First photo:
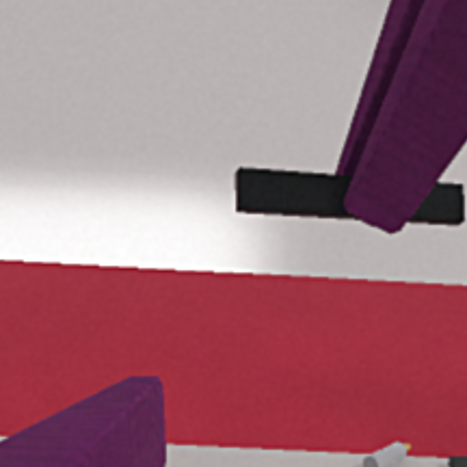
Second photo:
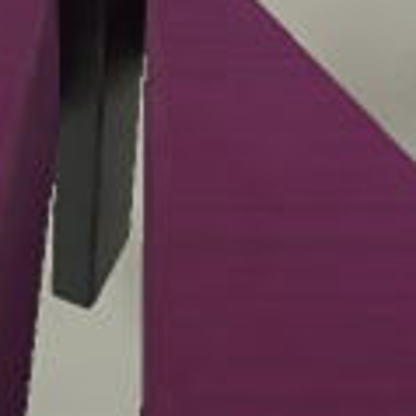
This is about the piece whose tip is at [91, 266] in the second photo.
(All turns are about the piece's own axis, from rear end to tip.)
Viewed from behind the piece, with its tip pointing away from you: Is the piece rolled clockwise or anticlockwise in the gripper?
Clockwise

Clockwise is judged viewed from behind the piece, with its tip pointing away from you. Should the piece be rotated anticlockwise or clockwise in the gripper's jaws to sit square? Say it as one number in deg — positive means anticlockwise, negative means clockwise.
22

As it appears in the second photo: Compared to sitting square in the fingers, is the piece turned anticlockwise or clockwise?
Clockwise
